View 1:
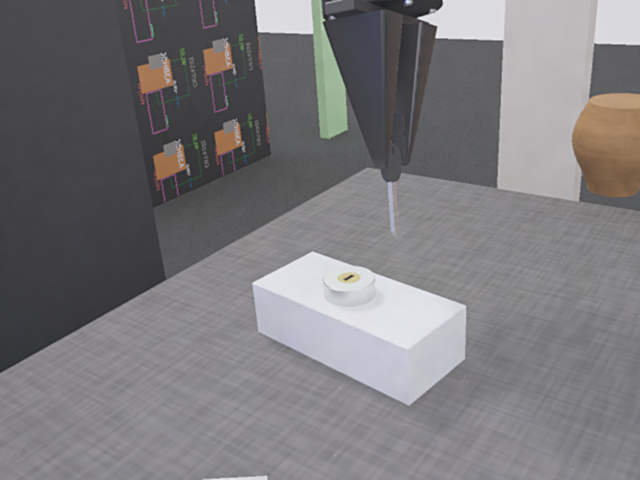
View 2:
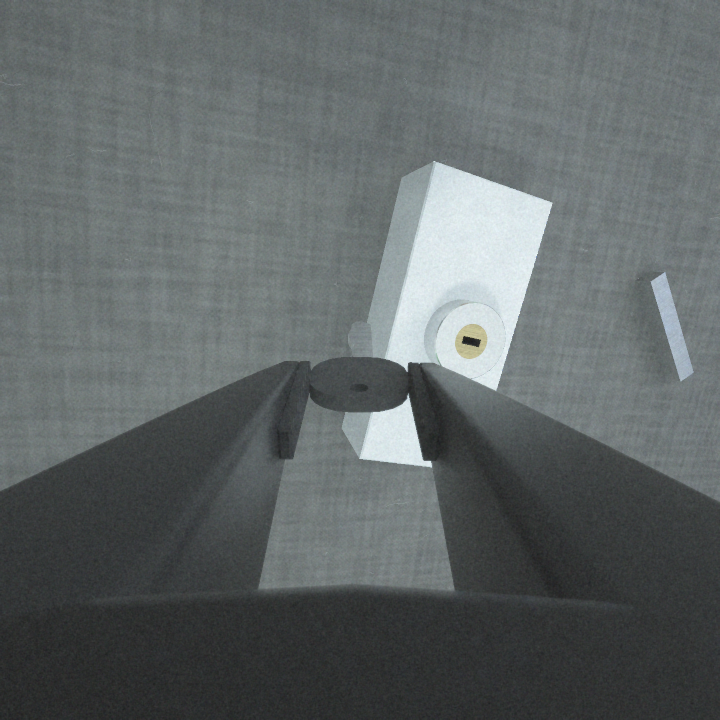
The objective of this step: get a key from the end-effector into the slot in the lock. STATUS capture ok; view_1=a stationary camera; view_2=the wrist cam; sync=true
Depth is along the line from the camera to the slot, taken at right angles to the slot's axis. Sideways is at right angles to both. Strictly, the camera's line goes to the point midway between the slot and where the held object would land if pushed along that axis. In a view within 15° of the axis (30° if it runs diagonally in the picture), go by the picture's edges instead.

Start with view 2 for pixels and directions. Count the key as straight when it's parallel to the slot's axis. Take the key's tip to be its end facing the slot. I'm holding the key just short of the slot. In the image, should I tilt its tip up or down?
Down
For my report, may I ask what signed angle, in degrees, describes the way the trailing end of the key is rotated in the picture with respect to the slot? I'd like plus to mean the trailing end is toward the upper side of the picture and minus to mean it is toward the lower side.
-14°
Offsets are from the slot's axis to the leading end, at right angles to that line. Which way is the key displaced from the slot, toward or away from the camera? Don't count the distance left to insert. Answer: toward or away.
toward
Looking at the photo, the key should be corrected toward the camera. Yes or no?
No
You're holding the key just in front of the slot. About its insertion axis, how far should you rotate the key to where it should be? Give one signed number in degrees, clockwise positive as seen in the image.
+14°
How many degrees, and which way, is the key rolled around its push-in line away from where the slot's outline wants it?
14° counterclockwise.
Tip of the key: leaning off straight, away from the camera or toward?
Away
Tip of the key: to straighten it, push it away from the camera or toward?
Toward
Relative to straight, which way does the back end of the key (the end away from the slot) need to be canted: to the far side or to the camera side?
Far side
